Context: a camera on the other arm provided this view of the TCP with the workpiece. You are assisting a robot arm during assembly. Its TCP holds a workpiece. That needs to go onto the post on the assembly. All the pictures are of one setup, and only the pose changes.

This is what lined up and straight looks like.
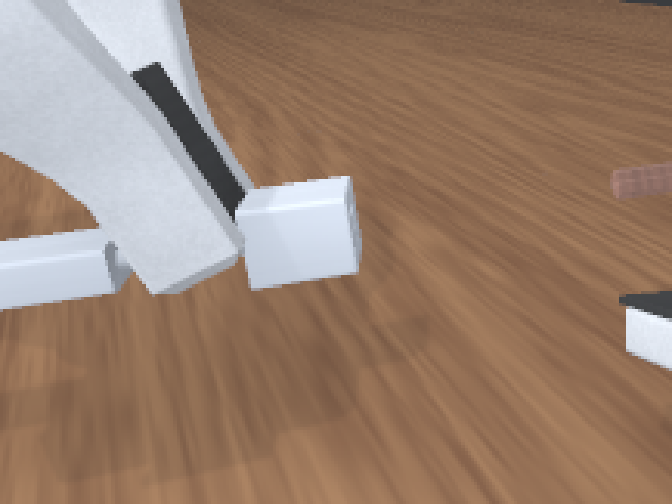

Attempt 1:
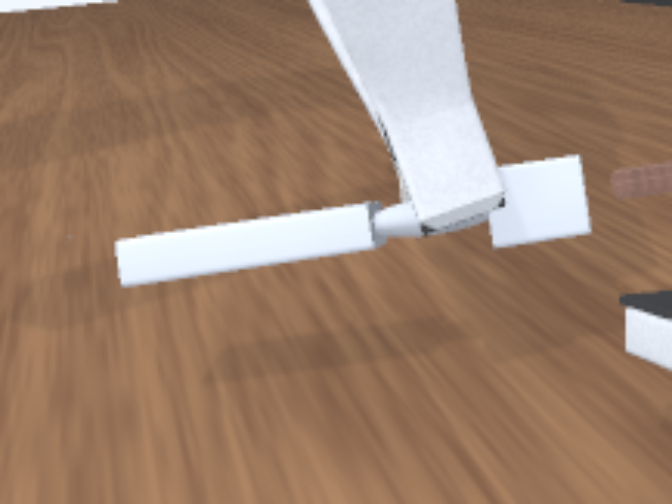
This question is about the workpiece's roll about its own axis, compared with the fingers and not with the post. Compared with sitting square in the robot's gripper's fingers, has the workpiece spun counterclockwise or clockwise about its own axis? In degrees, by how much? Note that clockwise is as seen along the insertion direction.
6° clockwise
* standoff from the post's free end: 5.9 mm
